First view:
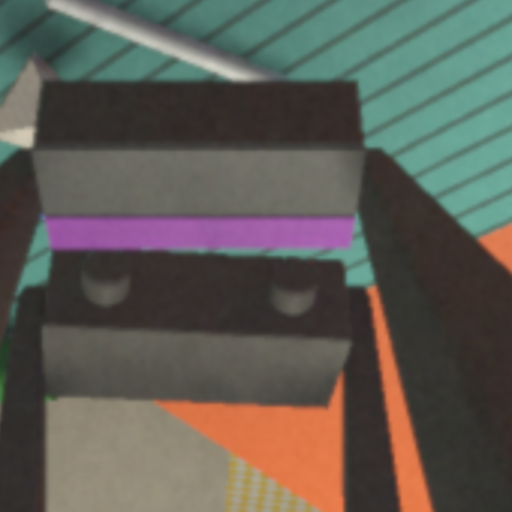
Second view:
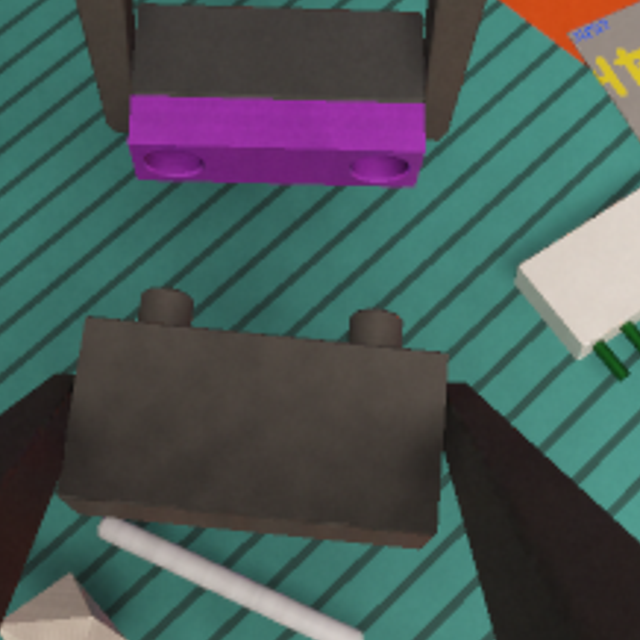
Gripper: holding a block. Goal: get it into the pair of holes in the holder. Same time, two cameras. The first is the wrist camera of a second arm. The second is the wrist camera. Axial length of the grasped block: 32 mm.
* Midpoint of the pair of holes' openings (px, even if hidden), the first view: (201, 214)
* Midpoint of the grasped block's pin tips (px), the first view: (201, 269)
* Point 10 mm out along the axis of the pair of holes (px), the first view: (201, 250)
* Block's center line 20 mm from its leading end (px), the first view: (193, 329)
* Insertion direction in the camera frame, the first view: [0.00, -0.67, -0.74]
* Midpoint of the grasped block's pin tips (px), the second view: (272, 305)
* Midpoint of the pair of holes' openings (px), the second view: (276, 166)
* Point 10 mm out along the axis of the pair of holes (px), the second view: (275, 228)
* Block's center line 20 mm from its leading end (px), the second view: (257, 437)
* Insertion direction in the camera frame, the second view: [0.01, -0.96, 0.29]
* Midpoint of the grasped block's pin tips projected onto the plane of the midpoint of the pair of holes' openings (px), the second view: (275, 176)
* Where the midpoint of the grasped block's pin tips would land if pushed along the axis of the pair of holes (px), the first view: (200, 195)

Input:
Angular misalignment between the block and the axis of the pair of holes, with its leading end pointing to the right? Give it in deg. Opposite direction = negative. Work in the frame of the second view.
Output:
+5

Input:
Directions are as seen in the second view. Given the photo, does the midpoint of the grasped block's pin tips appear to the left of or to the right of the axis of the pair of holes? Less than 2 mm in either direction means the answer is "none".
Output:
none
